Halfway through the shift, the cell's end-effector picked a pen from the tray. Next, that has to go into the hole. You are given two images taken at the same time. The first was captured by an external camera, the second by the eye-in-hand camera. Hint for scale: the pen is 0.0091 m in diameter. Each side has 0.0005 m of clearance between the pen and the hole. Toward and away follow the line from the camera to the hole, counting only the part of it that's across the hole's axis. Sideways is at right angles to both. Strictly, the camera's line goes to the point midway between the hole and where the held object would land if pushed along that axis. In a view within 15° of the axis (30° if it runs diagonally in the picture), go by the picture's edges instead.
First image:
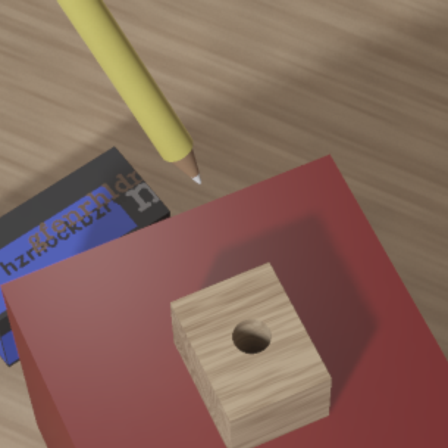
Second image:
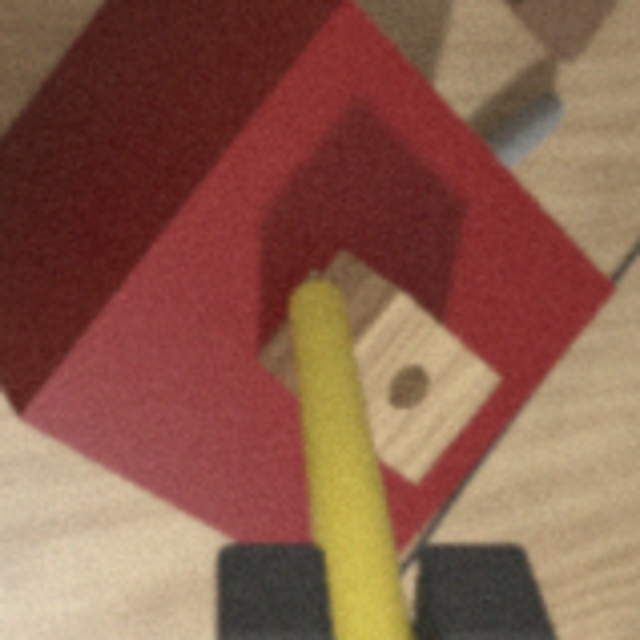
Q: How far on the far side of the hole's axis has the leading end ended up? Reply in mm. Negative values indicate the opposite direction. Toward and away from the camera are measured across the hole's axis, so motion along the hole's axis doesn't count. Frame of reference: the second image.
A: -43.4

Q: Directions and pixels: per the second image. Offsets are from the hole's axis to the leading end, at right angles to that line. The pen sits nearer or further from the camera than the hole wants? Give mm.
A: Nearer, 43.4 mm.

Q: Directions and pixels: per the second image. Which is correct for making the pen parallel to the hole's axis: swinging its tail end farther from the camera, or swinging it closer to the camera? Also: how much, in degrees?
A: 20° farther

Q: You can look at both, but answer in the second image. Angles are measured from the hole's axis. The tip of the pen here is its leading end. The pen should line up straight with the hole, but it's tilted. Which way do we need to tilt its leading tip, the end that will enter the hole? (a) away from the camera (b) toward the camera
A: b

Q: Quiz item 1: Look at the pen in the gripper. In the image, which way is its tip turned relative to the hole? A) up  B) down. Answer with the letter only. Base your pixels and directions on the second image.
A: A

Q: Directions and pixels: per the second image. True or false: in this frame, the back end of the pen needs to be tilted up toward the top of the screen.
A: True

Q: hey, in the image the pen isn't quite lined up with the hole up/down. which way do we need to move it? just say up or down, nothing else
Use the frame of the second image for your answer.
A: down

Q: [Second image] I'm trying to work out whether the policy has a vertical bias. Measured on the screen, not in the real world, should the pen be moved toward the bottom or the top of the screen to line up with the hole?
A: Bottom
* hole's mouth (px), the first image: [251, 336]
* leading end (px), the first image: [199, 182]
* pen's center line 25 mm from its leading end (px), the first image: [158, 118]
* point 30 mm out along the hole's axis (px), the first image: [251, 278]
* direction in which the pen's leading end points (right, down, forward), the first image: [0.39, 0.54, 0.75]
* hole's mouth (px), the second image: [409, 387]
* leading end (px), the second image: [312, 273]
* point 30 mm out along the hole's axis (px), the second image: [500, 461]
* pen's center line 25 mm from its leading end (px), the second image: [322, 337]
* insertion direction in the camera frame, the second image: [-0.44, -0.43, 0.79]
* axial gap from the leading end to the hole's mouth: 8.0 mm
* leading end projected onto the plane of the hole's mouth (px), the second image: [291, 256]
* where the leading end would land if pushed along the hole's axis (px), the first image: [200, 198]

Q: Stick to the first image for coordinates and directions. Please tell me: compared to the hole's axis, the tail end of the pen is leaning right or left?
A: left

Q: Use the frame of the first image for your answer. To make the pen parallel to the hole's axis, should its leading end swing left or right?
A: left

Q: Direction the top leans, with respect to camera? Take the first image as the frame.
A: Away from the camera.

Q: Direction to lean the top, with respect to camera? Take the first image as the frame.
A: Toward the camera.
